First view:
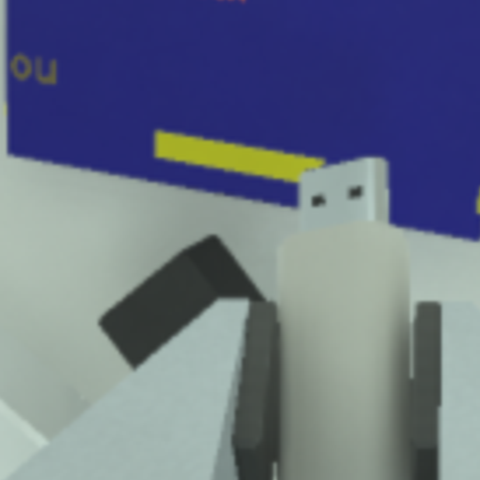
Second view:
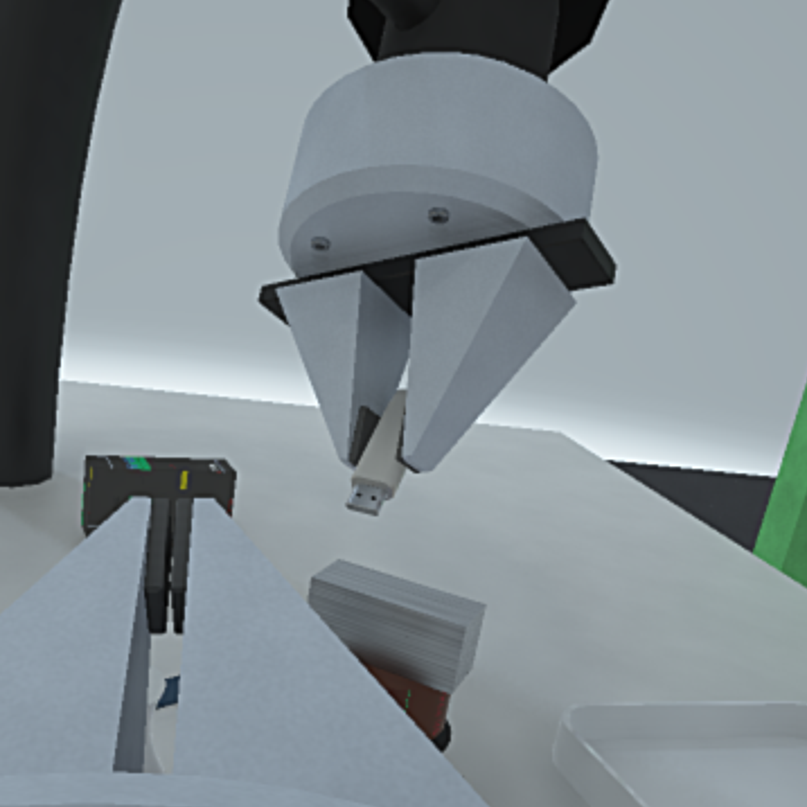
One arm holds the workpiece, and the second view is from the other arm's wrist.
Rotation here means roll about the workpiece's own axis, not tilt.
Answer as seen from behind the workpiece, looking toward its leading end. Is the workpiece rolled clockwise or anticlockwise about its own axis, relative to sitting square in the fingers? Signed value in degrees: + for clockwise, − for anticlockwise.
-23
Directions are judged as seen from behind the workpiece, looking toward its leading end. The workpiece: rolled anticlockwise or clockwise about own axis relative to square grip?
Anticlockwise
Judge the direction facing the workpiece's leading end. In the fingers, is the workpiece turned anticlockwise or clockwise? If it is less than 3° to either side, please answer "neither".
Clockwise
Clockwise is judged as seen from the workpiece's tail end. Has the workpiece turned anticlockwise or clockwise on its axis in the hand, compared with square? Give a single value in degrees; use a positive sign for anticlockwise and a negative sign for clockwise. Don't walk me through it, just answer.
23
